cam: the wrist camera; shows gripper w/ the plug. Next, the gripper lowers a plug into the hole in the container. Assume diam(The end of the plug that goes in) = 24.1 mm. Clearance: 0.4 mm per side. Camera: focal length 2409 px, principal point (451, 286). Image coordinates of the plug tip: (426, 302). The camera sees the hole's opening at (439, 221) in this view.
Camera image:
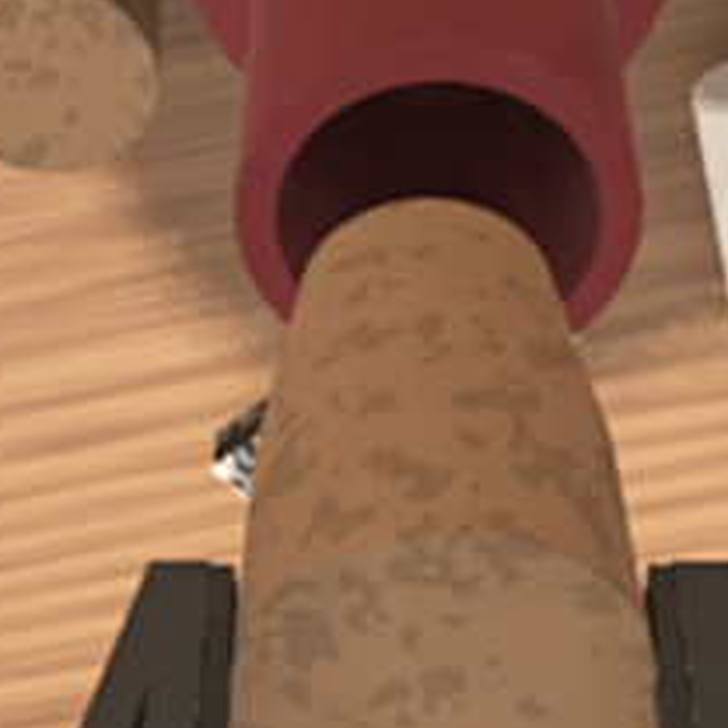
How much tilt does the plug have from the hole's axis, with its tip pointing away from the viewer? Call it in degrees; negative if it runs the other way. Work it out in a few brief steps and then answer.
Tip at (426, 302)
30 mm back along its center line: (440, 603)
If it were straight, that would be at (433, 586)
The difference has a component of 17.9 px away from the viewer
At about 11.93 px/mm, that's 17.9 / 11.93 = 1.5 mm
Its rear end leans asin(1.5 / 30) = 3° that way, so its tip points toward the viewer
Final answer: -3
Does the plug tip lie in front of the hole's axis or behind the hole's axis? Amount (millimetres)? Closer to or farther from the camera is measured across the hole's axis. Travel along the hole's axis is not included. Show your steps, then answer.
Tip at (426, 302), hole at (439, 221)
Gap along the axis ≈ 10.7 mm
Pushed straight in, it lands at (424, 219)
Its miss has a component of 3.1 px toward the viewer
Scale that way ≈ 10.98 px/mm
Offset = 3.1 / 10.98 = 0.3 mm
Final answer: 0.3 mm in front
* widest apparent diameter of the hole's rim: 327 px
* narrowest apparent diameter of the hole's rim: 271 px
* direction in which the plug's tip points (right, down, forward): [-0.04, -0.62, 0.78]
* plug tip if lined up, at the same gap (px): (441, 304)
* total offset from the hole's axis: 1.1 mm
